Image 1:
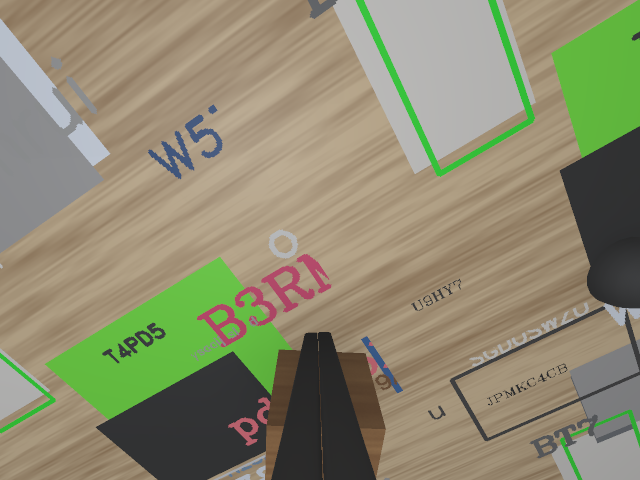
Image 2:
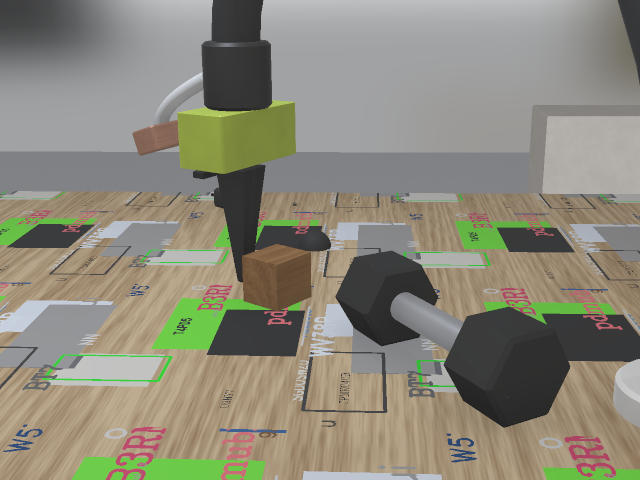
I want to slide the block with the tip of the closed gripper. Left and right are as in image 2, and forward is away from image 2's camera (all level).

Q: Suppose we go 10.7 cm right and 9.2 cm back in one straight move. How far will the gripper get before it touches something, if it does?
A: About 0.9 cm
